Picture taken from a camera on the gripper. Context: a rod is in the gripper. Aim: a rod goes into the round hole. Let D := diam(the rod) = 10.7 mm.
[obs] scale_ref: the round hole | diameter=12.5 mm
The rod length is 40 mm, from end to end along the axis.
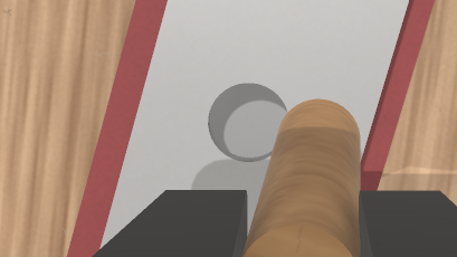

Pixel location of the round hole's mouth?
(248, 122)

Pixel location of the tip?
(318, 139)

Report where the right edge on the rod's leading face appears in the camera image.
(360, 143)

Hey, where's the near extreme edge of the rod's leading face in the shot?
(322, 99)

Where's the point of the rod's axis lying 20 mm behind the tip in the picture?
(310, 196)

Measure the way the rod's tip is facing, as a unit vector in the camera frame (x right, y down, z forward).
[0.04, -0.11, 0.99]

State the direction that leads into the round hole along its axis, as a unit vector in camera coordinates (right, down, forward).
[-0.02, -0.11, 0.99]

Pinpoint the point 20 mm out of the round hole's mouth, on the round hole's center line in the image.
(239, 166)

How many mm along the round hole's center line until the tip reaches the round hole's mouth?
24 mm

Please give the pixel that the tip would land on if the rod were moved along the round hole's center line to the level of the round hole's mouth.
(316, 92)

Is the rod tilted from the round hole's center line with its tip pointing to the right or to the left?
Right

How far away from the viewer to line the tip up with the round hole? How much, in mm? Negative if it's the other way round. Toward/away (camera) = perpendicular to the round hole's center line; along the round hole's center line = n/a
6

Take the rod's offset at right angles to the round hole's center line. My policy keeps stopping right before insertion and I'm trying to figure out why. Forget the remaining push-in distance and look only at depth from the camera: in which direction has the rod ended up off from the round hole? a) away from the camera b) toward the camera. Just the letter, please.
b

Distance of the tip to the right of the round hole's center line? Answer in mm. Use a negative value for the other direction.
10

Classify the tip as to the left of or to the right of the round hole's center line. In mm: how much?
10 mm right
